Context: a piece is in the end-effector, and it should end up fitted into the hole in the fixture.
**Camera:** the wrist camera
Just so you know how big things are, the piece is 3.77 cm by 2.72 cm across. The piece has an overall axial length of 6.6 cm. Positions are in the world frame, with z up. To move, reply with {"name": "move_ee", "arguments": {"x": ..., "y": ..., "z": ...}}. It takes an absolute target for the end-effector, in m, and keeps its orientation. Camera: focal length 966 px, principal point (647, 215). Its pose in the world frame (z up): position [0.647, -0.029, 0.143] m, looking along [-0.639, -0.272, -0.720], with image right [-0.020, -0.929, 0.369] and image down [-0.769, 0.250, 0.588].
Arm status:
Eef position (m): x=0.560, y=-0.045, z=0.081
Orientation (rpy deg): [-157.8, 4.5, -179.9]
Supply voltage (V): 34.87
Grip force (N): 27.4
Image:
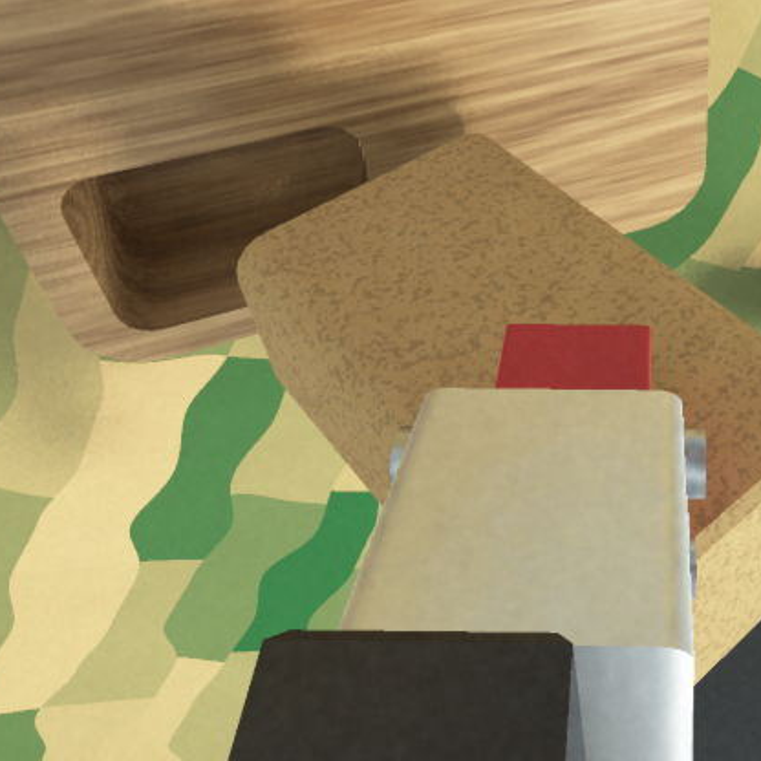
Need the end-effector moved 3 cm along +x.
{"name": "move_ee", "arguments": {"x": 0.590, "y": -0.045, "z": 0.081}}
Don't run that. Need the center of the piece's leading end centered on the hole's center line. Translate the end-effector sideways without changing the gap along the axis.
{"name": "move_ee", "arguments": {"x": 0.561, "y": -0.027, "z": 0.081}}
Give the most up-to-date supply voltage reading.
34.87 V
